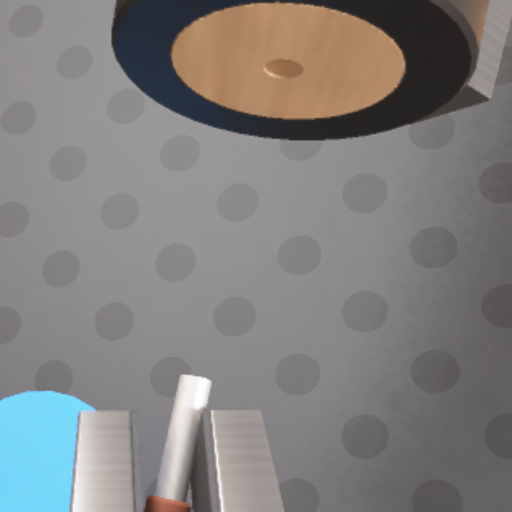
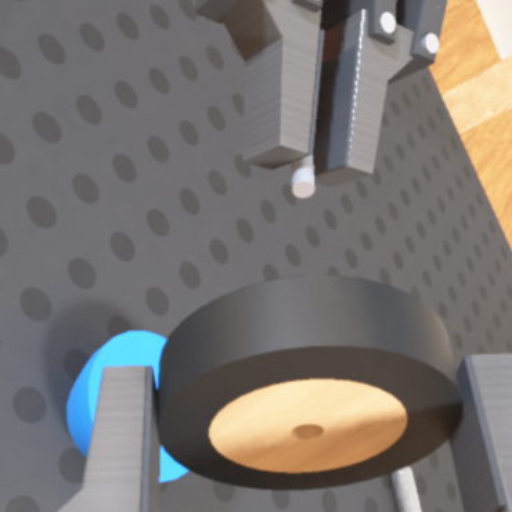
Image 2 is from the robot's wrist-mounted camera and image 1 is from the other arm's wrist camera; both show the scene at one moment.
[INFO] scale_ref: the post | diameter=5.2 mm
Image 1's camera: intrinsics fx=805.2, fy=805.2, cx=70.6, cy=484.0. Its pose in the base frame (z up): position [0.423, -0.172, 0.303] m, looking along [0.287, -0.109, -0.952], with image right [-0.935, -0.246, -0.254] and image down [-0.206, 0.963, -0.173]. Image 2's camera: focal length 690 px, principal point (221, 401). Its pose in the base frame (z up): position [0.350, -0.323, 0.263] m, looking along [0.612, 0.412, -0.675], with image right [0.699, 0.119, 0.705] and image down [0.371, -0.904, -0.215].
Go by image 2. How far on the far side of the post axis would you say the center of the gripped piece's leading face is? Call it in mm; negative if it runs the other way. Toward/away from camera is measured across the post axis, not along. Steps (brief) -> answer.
Image 2: leading end at (300, 366), post at (303, 189)
Image 1: leading end at (283, 69), post at (195, 378)
Let g be the gap along the axis, d the offset away from image 2's camera, and s the offset to the right in image 2
s ≈ -2.5 mm
In image 2 it looks 33.4 mm out along the axis: 0.68 g + 0.73 d + 0.01 s = 33.4
In image 1 it looks 50.6 mm out along the axis: 0.99 g - 0.1 d + 0.09 s = 50.6
Solving: g = 51.2 mm, d = -1.9 mm
Answer: -1.9
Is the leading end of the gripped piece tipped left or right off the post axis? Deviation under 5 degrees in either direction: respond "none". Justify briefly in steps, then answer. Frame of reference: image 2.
Leading end at (300, 366)
10 mm back along its center line: (305, 410)
If it were straight, that would be at (302, 410)
The difference has a component of 2.2 px right
At about 5.28 px/mm, that's 2.2 / 5.28 = 0.4 mm
Its back end leans asin(0.4 / 10) = 2° that way, so its leading end points left
Answer: none
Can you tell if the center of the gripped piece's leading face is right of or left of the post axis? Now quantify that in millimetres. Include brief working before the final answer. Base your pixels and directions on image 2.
Leading end at (300, 366), post at (303, 189)
Gap along the axis ≈ 51.1 mm
Pushed straight on, it lands at (292, 183)
Its miss has a component of 10.5 px left
Scale that way ≈ 4.27 px/mm
Offset = 10.5 / 4.27 = 2.5 mm
Answer: Left, 2.5 mm
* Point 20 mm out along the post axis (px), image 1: (222, 256)
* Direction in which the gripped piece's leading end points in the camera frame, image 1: [-0.17, 0.98, 0.05]
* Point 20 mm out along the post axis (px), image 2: (307, 253)
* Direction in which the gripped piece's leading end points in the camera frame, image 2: [-0.02, -0.86, 0.50]
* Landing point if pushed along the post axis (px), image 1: (215, 382)
